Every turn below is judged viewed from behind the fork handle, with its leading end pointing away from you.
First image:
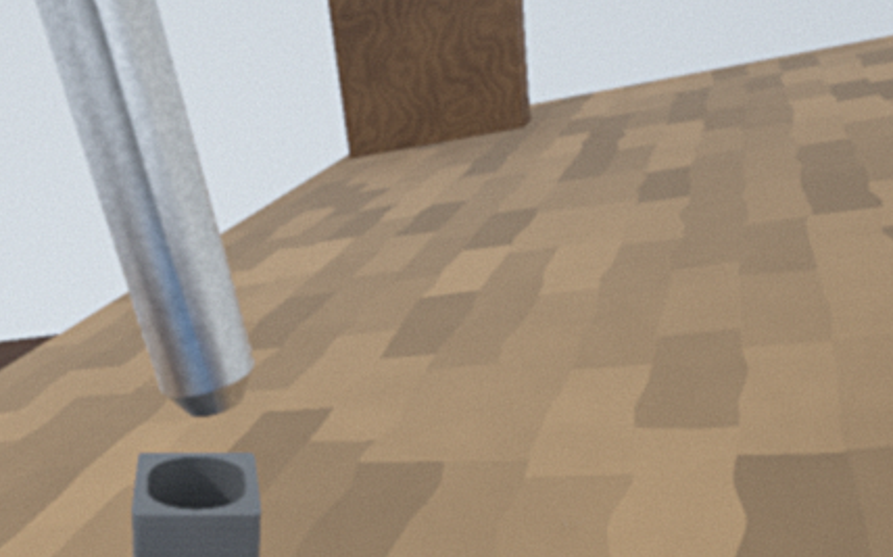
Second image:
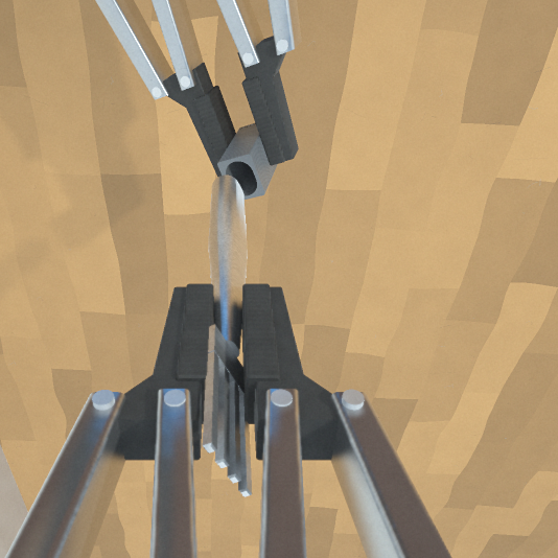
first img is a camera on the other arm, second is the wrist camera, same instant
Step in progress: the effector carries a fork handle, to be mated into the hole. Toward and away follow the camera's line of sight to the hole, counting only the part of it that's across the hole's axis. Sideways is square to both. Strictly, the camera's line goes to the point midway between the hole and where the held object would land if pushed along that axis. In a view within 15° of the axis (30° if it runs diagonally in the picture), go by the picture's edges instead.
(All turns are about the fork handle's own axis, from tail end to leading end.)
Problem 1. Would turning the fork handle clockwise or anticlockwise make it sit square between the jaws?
clockwise
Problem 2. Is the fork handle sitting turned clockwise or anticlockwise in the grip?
anticlockwise
